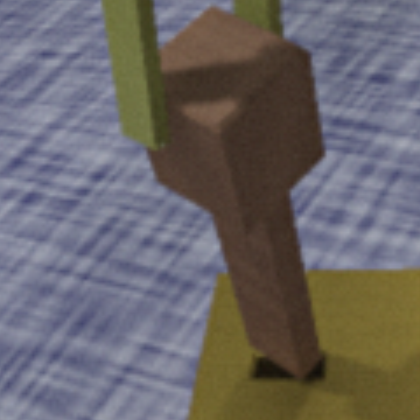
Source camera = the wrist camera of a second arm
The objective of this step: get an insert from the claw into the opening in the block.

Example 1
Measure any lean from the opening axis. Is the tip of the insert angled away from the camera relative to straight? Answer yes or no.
yes
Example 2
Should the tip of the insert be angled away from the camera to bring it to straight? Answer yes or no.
no
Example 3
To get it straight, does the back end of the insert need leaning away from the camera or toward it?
Away from the camera
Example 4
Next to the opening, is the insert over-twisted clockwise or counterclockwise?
clockwise
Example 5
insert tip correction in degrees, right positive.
-3
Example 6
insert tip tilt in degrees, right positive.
3
